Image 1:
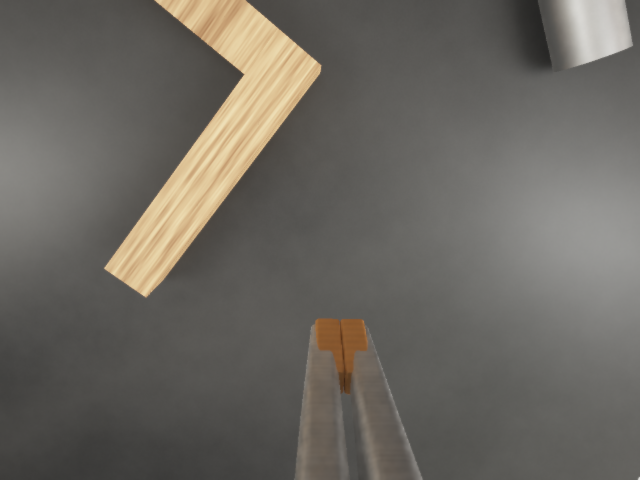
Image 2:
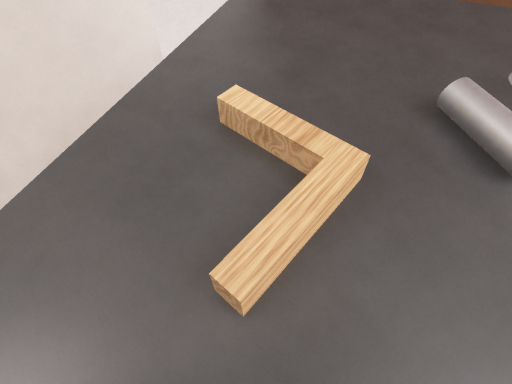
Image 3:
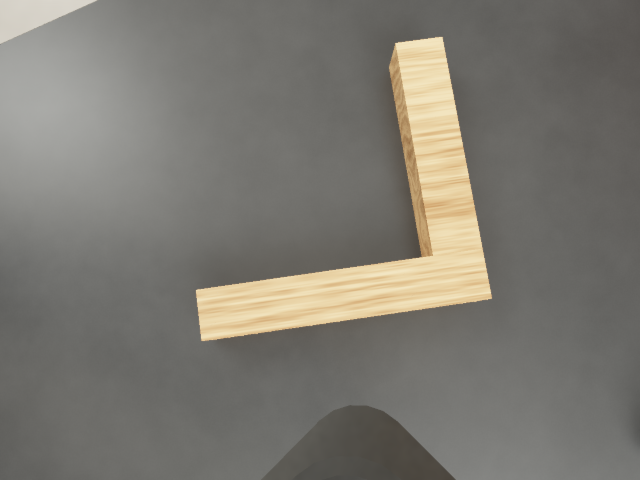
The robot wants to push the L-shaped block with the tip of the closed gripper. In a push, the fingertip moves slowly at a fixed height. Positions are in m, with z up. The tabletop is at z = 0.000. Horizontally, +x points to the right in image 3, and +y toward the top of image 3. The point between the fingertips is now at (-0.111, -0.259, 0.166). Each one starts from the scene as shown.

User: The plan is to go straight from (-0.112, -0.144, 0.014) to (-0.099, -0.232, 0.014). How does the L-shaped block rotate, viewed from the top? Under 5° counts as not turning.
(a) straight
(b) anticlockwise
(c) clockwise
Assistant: a

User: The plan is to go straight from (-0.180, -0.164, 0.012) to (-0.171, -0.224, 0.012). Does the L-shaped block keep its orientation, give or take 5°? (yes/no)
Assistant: no

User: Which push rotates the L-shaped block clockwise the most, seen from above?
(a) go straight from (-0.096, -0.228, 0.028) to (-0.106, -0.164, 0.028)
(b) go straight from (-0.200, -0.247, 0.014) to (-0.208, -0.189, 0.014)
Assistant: (b)

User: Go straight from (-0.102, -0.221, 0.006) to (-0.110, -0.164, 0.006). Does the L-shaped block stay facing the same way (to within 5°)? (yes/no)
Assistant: yes

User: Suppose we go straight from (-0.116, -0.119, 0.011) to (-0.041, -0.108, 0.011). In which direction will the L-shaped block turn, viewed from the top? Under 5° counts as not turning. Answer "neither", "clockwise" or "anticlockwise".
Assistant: clockwise

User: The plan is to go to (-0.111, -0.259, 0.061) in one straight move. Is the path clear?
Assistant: Yes.

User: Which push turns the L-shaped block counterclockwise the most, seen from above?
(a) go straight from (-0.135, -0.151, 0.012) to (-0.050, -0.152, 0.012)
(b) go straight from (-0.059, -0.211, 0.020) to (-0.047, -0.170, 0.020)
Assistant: (b)

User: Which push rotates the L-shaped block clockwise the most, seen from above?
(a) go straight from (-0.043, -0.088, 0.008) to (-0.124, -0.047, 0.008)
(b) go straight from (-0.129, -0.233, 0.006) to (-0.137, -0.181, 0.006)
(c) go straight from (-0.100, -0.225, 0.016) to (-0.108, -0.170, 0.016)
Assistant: (b)

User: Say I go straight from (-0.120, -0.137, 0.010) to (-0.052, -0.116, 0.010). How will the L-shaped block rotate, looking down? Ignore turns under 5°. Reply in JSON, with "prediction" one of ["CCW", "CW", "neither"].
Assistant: {"prediction": "CW"}

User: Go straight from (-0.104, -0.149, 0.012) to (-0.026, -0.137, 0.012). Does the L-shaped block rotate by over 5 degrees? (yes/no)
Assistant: no
